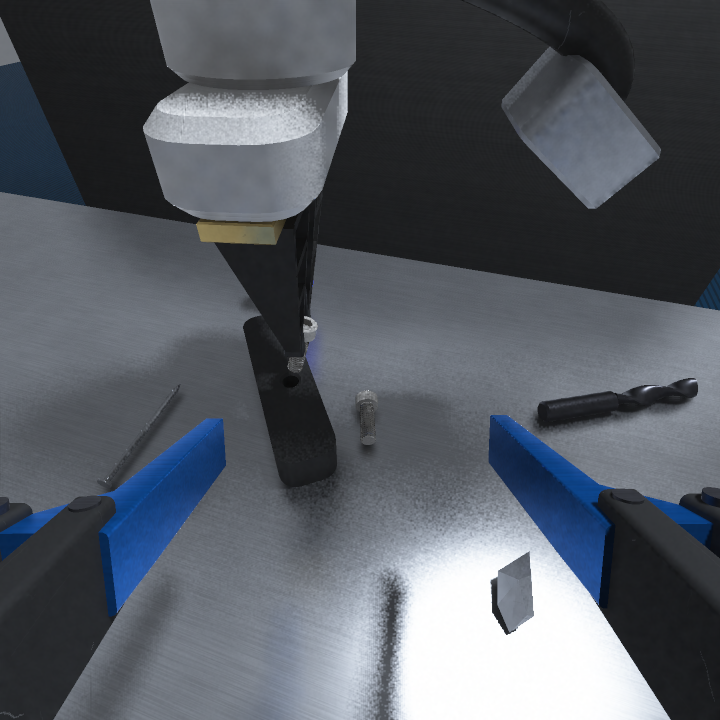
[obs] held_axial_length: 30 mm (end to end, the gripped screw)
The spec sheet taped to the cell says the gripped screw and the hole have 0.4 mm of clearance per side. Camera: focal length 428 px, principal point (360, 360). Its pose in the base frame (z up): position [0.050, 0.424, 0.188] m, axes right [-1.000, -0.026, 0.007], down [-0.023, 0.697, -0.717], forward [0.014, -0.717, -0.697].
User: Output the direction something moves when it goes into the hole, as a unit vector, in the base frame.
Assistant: [0.00, 0.00, -1.00]
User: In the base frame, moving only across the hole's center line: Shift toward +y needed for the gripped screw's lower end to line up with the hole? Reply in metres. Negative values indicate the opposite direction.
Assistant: 0.000
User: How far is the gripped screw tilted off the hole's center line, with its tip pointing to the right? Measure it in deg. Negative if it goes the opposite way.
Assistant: -15
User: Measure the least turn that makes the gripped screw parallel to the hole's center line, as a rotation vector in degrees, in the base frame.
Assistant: [-4, 15, 0]
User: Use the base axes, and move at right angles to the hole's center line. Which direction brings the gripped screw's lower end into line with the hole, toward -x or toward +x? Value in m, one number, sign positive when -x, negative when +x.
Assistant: -0.003
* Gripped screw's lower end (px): (294, 367)
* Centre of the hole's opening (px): (290, 379)
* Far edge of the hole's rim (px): (289, 374)
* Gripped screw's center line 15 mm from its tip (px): (300, 345)
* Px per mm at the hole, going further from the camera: 1.4
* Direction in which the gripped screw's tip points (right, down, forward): [-0.26, 0.73, 0.63]
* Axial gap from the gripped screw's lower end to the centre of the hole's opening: 0.009 m
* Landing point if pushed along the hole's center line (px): (296, 379)
